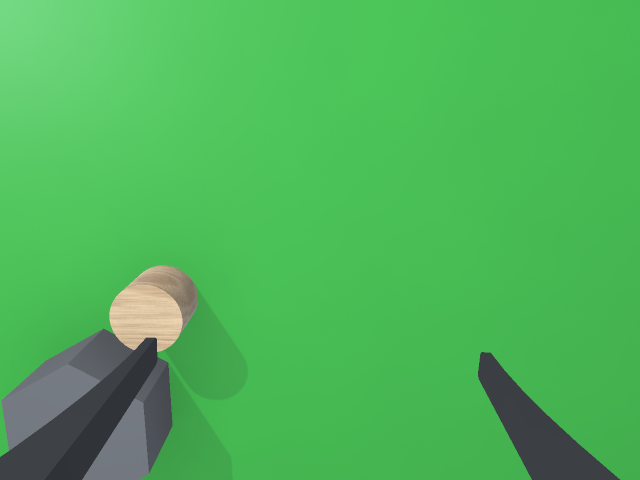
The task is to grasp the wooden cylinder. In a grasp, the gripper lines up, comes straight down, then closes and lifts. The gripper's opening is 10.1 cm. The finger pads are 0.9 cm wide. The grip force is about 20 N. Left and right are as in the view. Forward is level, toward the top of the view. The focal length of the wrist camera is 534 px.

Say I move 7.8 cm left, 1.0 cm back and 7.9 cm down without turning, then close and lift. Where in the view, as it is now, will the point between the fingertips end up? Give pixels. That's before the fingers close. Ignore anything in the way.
[152, 296]

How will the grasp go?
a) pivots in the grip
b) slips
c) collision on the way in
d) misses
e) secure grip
e

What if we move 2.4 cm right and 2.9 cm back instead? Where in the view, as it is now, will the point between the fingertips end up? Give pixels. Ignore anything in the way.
[392, 437]

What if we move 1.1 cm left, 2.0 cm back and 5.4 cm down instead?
[294, 341]
